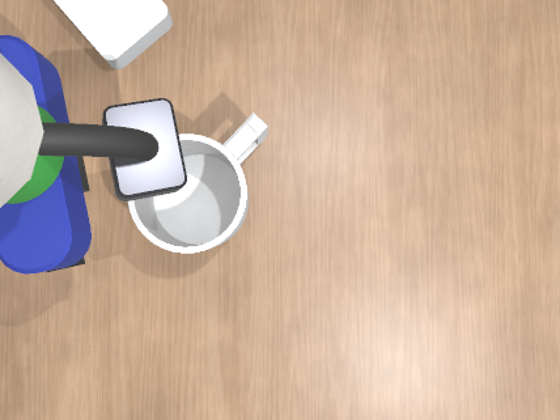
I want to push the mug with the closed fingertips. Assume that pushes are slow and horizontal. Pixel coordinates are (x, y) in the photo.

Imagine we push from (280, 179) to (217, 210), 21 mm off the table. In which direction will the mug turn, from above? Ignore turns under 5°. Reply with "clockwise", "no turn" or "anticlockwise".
clockwise

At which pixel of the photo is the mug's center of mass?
(201, 189)
